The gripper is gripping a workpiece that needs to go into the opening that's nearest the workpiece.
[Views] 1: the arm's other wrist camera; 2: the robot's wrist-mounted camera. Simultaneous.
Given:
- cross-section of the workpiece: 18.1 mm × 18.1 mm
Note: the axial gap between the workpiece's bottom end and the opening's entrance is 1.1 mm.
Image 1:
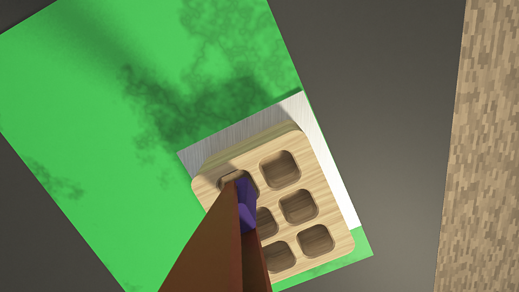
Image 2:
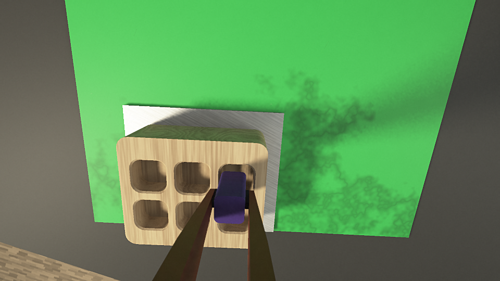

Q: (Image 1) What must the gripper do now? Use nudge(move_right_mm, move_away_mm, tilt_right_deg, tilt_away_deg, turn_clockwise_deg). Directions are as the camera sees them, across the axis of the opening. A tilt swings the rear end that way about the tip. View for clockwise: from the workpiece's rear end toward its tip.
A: nudge(-2.4, -1.1, 0, 0, 0)
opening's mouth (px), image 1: [238, 189]
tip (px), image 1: [241, 191]
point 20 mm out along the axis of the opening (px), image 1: [235, 203]
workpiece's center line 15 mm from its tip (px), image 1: [239, 202]
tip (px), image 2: [233, 182]
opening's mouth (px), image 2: [236, 180]
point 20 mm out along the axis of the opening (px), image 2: [235, 194]
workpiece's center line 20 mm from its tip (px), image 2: [231, 196]
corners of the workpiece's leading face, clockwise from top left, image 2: [221, 170], [246, 172], [245, 194], [220, 193]
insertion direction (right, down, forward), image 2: [0.00, -0.27, 0.96]
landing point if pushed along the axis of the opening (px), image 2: [233, 182]
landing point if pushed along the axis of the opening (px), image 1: [241, 190]
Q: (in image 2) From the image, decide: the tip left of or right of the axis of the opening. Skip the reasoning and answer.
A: left
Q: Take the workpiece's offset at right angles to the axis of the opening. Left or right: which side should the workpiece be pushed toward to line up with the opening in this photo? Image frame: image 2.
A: right
